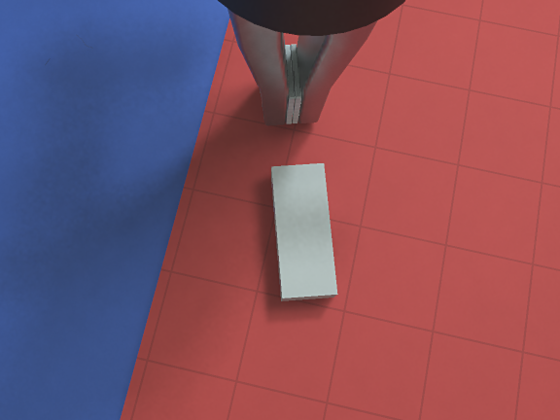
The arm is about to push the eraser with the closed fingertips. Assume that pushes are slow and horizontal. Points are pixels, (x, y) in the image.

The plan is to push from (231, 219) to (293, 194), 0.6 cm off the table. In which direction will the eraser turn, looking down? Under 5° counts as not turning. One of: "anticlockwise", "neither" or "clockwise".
clockwise
